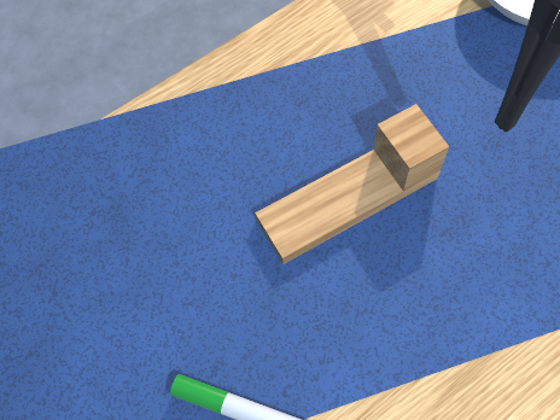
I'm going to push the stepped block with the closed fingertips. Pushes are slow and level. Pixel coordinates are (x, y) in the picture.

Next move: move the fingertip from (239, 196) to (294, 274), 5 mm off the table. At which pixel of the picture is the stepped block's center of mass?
(373, 176)

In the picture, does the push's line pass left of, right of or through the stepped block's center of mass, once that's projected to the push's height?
Left of it

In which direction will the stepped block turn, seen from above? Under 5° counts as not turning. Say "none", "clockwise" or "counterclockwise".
counterclockwise
